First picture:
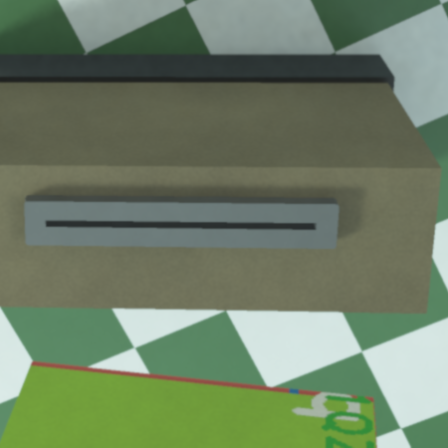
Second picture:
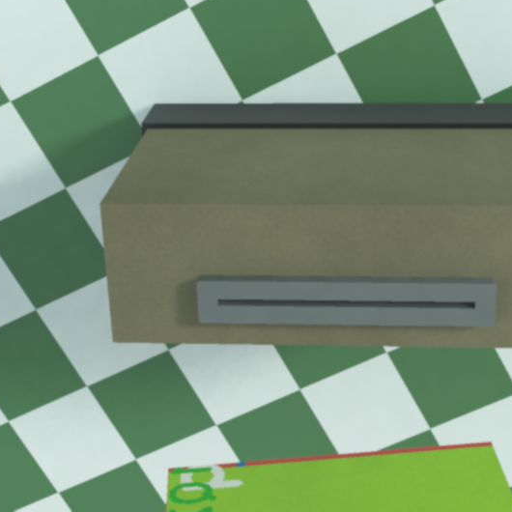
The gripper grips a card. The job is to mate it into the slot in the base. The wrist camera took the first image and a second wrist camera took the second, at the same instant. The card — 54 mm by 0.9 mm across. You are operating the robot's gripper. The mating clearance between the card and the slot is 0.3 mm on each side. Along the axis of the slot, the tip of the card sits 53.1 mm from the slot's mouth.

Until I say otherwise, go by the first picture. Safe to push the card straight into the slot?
Not yet. Swing the card's tail end 9° right, pivoting on its leading end. Then slide it straight in.
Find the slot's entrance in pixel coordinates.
[179, 225]
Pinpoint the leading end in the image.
[197, 380]
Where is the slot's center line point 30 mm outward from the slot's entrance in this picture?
[188, 303]
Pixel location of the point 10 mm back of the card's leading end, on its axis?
[190, 419]
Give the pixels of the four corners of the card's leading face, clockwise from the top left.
[40, 361], [364, 395], [363, 400], [40, 366]
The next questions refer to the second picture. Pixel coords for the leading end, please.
[331, 456]
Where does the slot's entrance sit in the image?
[345, 303]
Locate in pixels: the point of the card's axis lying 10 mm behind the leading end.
[338, 494]
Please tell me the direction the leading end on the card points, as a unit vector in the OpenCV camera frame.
[-0.09, -0.33, 0.94]
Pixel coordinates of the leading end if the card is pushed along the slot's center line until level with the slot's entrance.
[344, 304]
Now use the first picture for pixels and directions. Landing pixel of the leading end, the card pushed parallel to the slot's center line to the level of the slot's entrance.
[180, 224]
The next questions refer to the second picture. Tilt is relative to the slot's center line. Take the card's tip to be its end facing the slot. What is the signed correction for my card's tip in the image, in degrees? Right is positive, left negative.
9°
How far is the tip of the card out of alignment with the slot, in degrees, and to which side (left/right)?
9 degrees, left
